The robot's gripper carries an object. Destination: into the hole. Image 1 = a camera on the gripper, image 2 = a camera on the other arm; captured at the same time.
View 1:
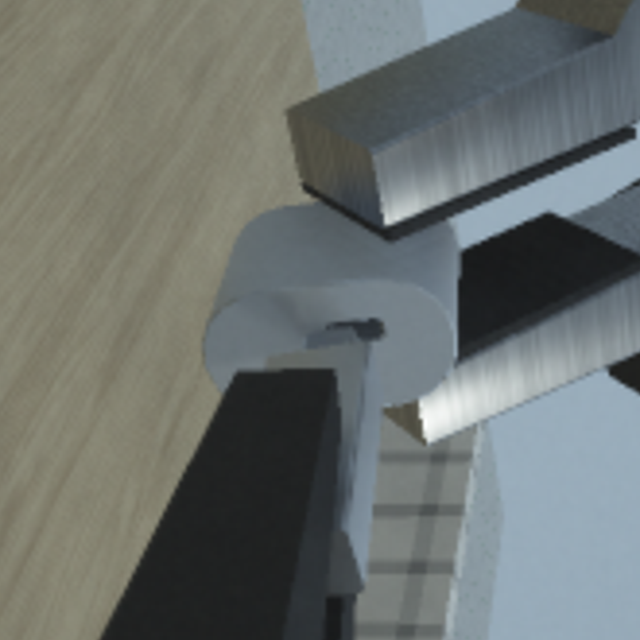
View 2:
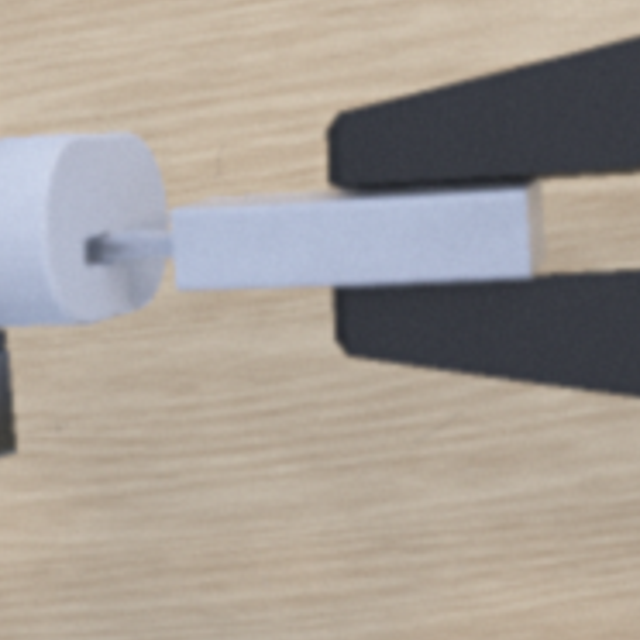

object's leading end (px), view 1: (332, 337)
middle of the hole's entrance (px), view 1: (355, 331)
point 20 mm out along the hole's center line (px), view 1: (333, 480)
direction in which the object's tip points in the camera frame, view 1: [0.01, -0.44, 0.90]
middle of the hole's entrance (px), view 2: (99, 251)
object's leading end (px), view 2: (112, 246)
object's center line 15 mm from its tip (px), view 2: (326, 236)
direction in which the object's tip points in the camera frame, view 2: [-0.96, 0.07, 0.29]
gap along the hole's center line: 0.1 mm
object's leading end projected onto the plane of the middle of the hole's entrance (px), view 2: (110, 246)
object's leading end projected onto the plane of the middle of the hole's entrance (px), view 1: (332, 336)

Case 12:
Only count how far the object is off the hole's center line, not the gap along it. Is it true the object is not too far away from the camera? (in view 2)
No

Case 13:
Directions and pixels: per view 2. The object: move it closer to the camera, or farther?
Closer

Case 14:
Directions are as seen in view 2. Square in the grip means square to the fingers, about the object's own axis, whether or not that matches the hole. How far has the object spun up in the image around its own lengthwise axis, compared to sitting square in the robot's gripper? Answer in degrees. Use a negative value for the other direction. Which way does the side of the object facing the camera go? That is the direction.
-8

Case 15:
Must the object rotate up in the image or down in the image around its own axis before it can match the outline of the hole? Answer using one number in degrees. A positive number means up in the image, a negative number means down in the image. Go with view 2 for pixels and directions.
3

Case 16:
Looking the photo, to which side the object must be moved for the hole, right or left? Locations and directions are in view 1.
Right

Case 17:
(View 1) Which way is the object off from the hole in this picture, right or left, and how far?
Left, 1.8 mm
